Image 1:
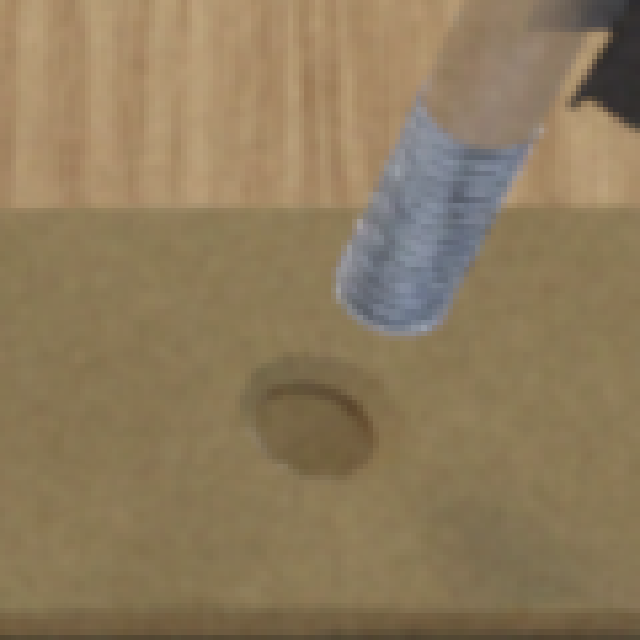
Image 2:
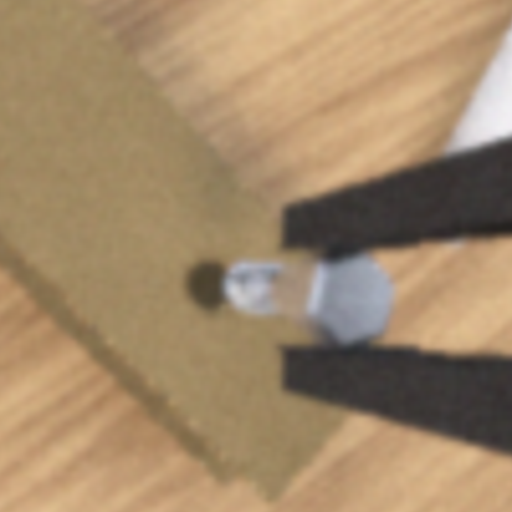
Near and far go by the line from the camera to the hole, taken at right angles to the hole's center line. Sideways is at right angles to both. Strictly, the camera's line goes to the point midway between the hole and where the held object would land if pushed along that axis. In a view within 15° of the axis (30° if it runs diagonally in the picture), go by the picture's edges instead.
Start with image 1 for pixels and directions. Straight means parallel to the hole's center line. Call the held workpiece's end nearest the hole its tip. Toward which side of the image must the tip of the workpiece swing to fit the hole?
Left
